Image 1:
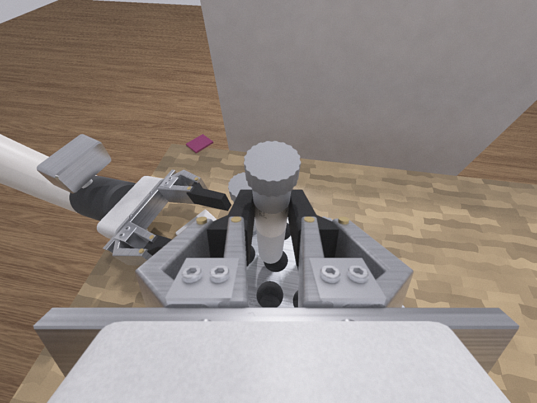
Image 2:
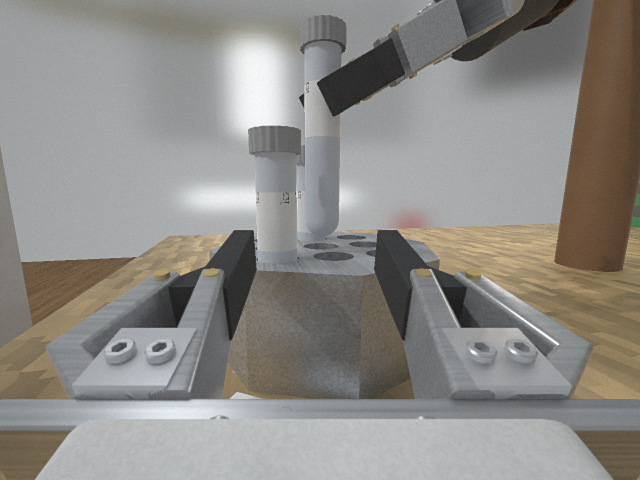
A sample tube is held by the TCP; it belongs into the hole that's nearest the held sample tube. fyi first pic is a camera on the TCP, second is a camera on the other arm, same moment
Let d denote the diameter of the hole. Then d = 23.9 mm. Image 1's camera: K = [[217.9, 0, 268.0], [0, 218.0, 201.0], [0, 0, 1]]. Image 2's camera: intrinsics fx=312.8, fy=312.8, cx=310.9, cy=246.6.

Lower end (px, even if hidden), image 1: [270, 255]
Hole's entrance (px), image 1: [275, 259]
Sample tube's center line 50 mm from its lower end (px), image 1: [270, 230]
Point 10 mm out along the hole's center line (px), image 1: [276, 256]
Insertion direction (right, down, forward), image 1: [0.00, 0.57, 0.82]
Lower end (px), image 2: [322, 235]
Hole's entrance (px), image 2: [321, 246]
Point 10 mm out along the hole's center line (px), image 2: [321, 231]
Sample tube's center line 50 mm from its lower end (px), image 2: [322, 157]
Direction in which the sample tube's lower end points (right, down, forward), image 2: [0.00, 0.98, 0.19]
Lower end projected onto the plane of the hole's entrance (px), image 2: [322, 247]
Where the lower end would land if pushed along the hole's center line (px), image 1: [270, 258]
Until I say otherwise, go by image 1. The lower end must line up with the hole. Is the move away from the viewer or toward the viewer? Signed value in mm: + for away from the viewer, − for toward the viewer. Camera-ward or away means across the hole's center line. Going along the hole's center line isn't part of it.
-1.2
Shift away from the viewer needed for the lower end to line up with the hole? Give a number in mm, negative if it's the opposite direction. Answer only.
-1.2
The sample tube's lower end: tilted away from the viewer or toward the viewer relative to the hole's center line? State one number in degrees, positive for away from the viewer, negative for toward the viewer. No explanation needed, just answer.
0
